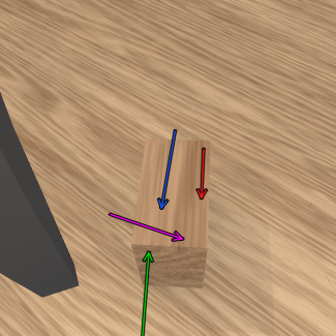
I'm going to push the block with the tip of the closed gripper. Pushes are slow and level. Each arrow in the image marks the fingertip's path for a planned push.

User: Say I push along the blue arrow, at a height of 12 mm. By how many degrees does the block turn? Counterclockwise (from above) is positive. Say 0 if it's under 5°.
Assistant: 23
